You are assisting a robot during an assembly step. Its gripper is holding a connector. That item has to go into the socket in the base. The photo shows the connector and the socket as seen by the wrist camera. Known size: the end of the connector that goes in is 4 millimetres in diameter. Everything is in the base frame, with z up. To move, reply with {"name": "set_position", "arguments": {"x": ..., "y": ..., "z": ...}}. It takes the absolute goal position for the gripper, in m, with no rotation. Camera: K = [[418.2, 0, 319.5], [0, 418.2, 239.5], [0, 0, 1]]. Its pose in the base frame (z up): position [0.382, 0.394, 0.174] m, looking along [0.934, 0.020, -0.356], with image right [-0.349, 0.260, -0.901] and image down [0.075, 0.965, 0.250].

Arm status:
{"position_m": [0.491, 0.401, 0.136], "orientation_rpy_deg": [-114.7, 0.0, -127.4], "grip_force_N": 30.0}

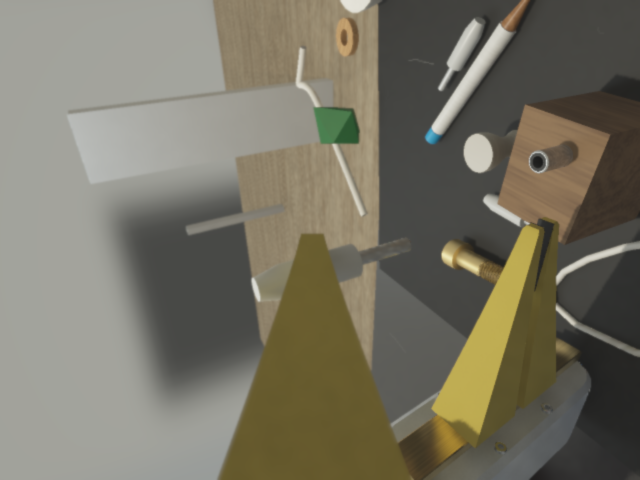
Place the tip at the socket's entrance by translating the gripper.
{"name": "set_position", "arguments": {"x": 0.499, "y": 0.387, "z": 0.070}}
